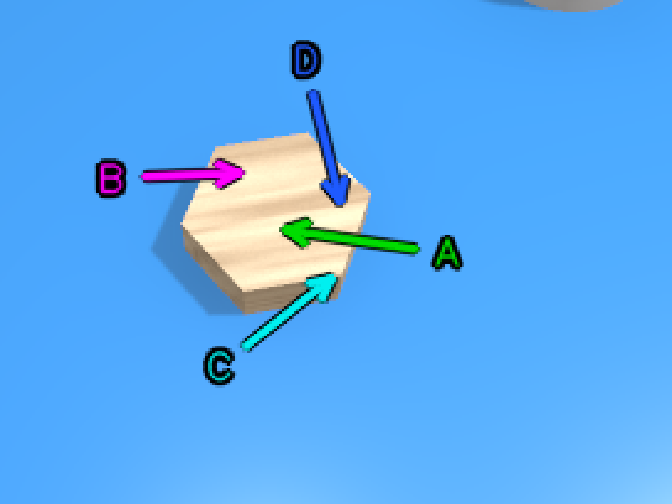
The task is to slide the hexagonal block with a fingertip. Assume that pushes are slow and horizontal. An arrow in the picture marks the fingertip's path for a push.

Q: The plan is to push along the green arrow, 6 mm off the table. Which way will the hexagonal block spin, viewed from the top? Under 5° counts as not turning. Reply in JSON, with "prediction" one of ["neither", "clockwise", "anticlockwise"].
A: {"prediction": "neither"}
